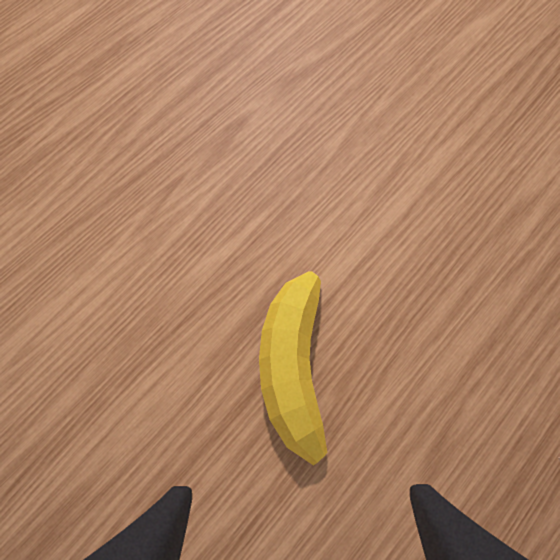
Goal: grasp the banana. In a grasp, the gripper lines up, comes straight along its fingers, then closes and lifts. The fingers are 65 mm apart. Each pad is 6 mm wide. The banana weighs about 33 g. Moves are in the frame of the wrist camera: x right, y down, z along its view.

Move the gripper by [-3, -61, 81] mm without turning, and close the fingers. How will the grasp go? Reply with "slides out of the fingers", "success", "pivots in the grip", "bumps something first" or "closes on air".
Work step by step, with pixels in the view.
Open fingertips: [218, 288] and [353, 284]
Their height above the table: 40 mm
Way in: clear.
Between the pads: nothing. They close 28 mm to the side of it.
Answer: closes on air
